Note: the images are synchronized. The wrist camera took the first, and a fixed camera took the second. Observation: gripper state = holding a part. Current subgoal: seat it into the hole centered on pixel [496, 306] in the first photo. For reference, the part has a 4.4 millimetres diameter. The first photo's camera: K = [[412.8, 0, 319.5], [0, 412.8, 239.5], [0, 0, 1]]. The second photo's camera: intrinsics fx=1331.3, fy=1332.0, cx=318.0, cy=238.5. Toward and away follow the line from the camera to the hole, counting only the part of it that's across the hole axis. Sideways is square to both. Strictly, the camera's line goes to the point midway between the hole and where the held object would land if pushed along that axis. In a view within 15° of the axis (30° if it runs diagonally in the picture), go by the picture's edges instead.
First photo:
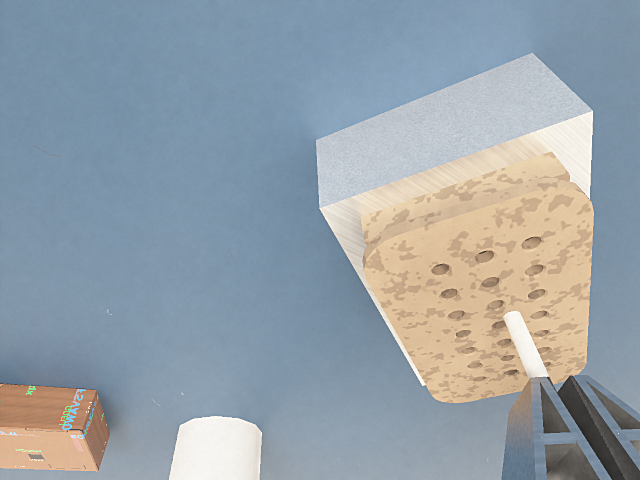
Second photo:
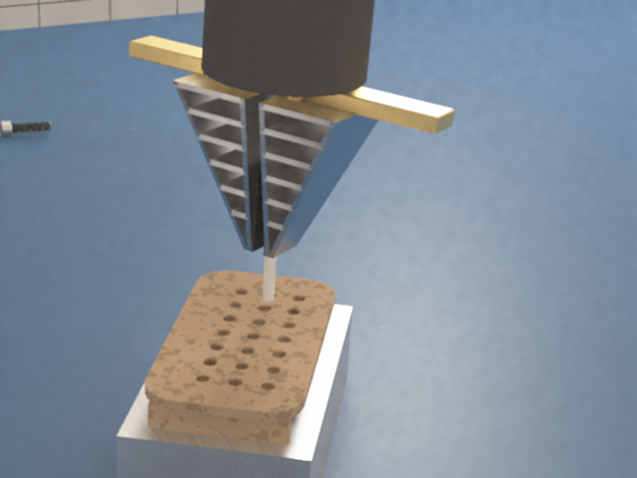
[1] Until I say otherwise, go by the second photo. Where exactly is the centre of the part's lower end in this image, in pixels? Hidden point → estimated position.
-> [268, 300]

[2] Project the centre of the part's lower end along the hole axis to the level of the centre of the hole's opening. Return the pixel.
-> [267, 315]

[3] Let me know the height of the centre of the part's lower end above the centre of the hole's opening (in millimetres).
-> 6.4

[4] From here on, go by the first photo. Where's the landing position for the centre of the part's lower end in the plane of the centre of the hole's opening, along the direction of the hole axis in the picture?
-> [502, 294]

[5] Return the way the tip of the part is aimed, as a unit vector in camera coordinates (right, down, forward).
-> [-0.05, -0.72, 0.70]

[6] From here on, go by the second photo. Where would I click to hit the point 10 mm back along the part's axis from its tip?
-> [269, 276]

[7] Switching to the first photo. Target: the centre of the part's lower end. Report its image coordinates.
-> [510, 313]

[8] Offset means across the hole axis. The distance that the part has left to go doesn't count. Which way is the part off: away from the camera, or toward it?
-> toward

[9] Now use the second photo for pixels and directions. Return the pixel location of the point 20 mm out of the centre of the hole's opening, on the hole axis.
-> [261, 272]

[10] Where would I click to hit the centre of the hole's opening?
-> [259, 321]

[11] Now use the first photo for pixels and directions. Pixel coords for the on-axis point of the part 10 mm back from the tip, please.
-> [525, 346]
